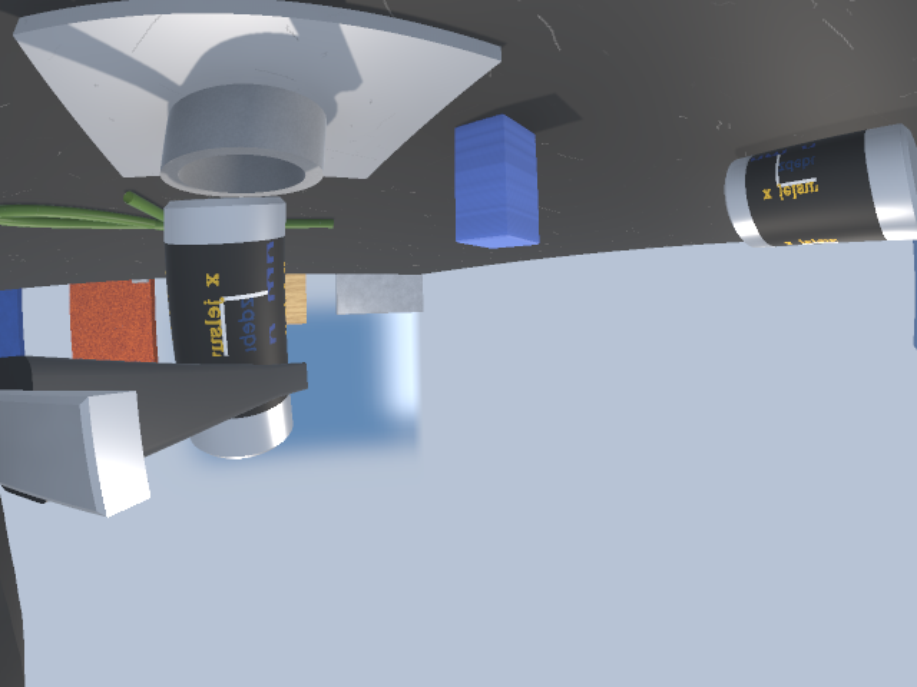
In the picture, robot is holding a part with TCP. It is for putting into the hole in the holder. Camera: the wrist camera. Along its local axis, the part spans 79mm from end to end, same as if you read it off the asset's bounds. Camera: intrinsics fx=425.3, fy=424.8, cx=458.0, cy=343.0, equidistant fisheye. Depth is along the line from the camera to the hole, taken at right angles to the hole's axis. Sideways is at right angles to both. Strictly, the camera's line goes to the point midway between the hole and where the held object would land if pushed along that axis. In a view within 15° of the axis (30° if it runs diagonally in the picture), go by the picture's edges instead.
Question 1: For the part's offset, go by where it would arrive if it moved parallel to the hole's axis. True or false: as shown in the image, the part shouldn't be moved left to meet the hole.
True
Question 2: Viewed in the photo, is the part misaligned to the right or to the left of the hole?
Left
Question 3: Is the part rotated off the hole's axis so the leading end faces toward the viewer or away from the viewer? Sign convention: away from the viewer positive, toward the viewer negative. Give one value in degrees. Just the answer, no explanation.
-14.6
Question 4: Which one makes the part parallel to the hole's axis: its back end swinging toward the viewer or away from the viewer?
Toward
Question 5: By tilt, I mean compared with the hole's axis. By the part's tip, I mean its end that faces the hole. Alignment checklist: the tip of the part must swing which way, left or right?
right
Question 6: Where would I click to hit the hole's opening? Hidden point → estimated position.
[241, 176]
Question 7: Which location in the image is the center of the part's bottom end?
[225, 198]
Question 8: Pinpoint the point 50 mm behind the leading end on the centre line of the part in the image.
[231, 354]
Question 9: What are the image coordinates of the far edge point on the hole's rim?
[239, 193]
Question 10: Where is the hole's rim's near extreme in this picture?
[244, 154]
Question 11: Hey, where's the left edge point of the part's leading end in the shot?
[170, 201]
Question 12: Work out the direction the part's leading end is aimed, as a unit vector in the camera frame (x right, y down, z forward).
[0.09, -0.94, -0.33]
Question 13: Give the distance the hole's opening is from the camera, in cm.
13.8 cm
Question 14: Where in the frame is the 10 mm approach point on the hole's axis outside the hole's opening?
[239, 208]
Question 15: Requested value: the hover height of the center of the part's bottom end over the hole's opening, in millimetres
6.7 mm
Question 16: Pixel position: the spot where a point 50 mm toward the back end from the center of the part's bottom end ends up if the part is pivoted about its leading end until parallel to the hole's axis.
[226, 364]
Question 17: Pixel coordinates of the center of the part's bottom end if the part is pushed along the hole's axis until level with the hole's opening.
[226, 177]
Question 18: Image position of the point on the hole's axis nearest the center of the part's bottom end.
[240, 197]
